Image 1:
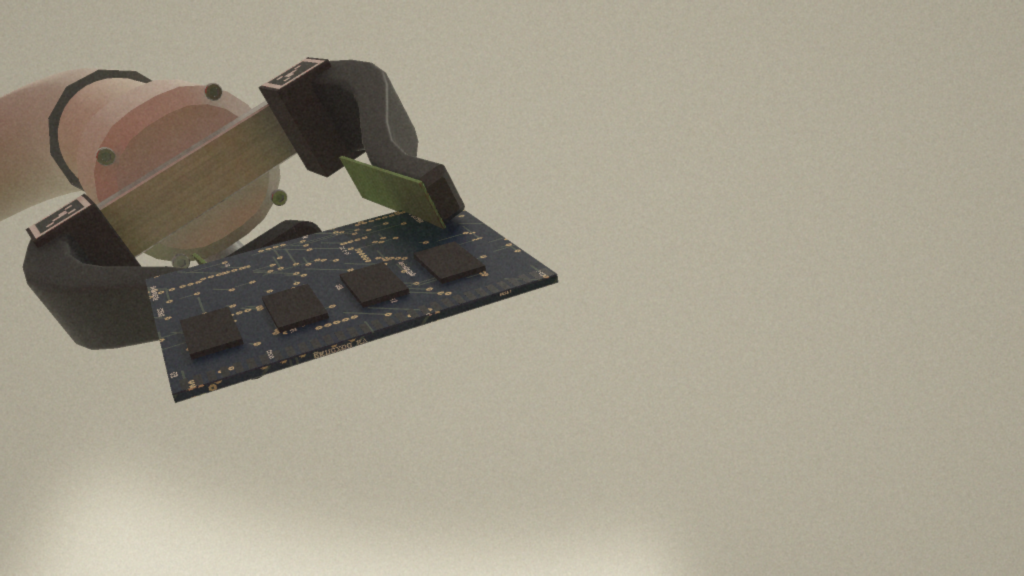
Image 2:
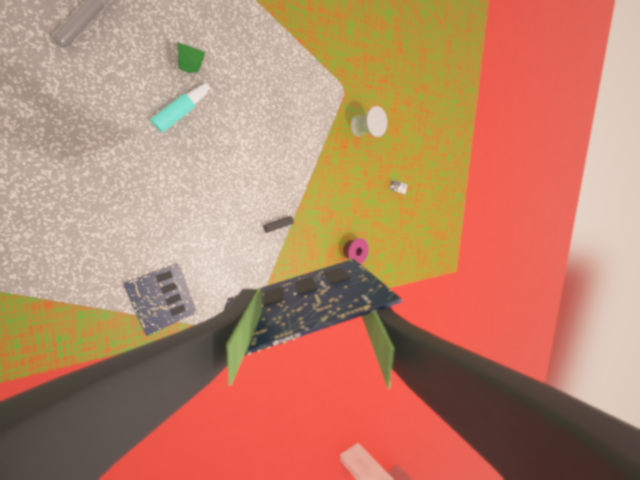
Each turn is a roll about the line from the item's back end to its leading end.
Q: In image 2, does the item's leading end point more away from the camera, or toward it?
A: Away
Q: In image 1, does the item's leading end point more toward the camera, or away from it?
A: Toward
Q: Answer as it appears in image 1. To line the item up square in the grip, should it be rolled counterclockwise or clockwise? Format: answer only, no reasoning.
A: Counterclockwise
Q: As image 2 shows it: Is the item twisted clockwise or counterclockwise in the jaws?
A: Counterclockwise
